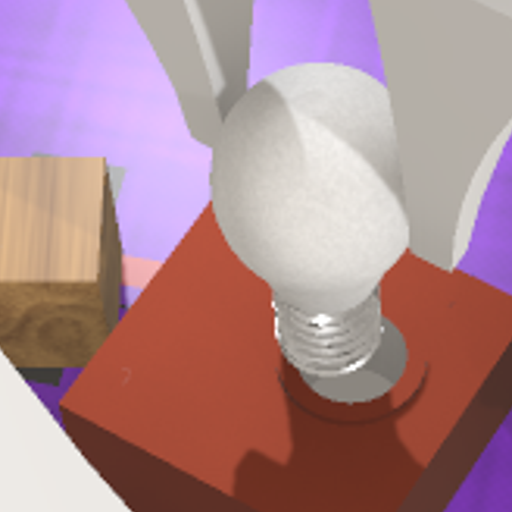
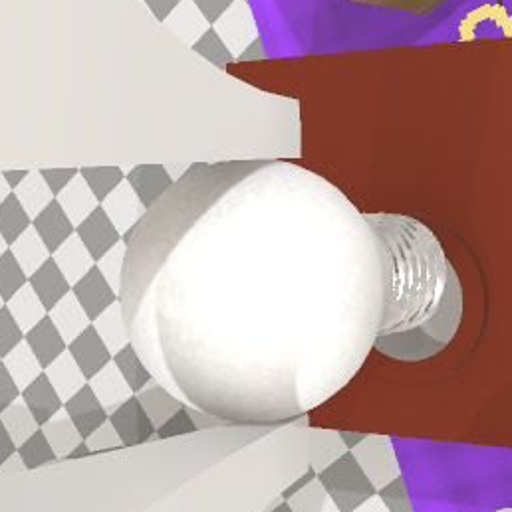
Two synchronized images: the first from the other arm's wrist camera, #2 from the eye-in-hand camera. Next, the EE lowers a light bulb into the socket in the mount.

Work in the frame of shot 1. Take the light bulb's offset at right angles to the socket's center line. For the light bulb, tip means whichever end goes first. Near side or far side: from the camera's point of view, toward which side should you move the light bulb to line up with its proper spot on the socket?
Near side
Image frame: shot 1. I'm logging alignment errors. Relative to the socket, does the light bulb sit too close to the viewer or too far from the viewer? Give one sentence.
It sits too far from the viewer.
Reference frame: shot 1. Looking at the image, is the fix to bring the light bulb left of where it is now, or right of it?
The fix is to bring it right.
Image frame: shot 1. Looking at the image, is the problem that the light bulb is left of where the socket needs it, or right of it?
It's left of it.
